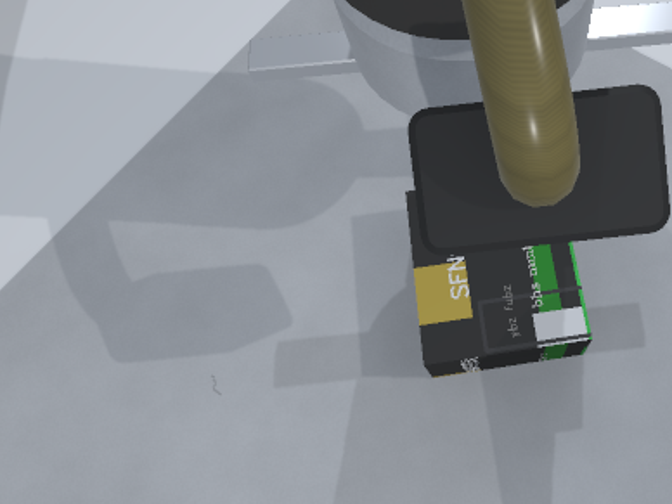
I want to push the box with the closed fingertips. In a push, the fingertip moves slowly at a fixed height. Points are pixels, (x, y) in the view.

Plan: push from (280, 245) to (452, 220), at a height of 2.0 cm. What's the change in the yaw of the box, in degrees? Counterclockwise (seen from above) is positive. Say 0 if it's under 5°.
-16
